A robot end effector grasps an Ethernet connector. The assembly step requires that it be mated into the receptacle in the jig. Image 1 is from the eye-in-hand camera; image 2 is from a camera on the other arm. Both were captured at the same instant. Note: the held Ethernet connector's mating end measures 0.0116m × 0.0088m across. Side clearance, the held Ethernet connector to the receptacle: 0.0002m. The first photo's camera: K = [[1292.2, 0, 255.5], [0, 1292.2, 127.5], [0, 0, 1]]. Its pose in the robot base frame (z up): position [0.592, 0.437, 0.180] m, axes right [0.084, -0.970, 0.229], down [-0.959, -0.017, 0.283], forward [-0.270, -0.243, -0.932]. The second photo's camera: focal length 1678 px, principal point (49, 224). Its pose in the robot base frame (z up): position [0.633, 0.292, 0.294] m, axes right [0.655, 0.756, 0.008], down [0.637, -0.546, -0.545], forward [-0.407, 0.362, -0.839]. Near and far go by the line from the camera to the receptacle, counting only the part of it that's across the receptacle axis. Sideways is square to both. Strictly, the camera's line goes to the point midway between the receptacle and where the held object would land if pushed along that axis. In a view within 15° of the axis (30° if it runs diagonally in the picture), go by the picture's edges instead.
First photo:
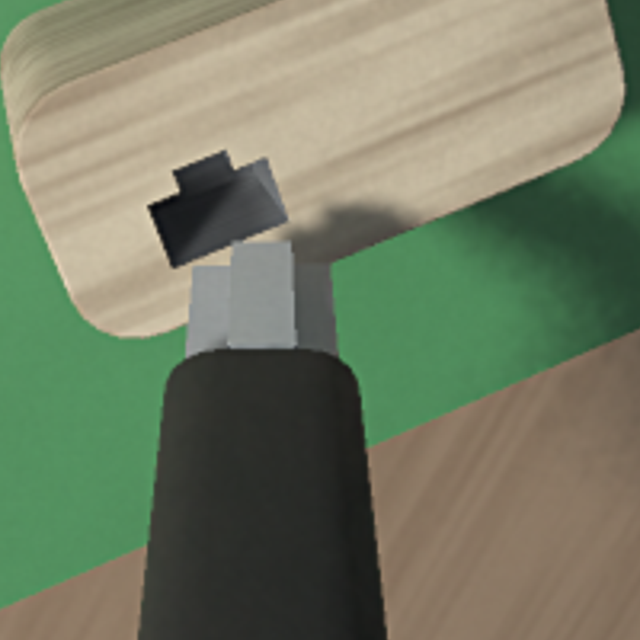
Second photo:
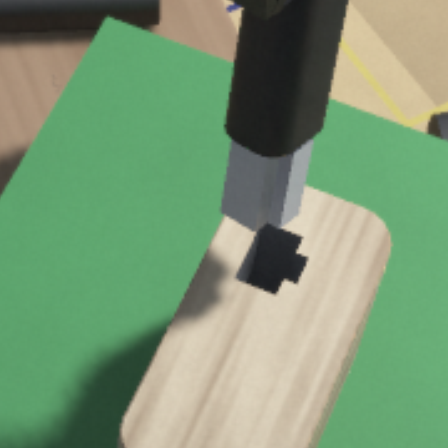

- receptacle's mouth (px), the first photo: (219, 213)
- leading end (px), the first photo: (261, 295)
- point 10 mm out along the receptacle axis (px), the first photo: (242, 253)
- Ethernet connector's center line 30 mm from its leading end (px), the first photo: (262, 553)
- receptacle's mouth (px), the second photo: (269, 257)
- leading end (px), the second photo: (260, 206)
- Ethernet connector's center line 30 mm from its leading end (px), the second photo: (288, 44)
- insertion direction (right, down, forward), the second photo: [-0.01, 0.54, 0.84]
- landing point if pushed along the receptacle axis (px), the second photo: (250, 250)
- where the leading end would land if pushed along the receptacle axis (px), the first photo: (230, 241)
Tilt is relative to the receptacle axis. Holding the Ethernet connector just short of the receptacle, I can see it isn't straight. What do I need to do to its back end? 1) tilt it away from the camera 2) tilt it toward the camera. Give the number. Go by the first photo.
2
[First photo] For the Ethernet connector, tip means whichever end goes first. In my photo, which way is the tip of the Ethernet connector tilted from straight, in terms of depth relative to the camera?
Toward the camera
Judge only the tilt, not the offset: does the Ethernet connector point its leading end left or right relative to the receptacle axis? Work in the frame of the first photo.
right
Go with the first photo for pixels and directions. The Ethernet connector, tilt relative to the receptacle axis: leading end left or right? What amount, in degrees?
right, 16 deg
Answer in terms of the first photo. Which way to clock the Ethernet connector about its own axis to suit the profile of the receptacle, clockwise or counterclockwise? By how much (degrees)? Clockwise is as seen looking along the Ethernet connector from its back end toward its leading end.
counterclockwise, 17 deg
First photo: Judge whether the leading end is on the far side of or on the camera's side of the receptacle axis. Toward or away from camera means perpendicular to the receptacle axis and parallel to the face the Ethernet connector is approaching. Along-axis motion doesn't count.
far side
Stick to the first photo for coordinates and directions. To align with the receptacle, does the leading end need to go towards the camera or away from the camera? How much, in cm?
towards, 0.31 cm
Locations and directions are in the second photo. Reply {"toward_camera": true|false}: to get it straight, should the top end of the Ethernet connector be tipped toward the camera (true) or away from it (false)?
{"toward_camera": true}
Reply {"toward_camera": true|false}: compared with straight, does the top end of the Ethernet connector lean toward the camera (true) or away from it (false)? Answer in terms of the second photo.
{"toward_camera": false}
